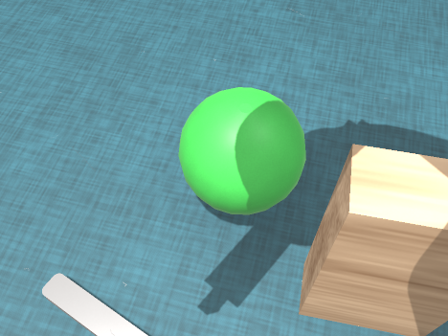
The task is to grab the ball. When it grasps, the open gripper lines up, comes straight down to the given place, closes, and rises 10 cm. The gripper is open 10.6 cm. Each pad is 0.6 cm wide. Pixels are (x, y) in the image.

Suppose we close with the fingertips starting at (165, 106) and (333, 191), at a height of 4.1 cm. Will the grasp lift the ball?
Yes
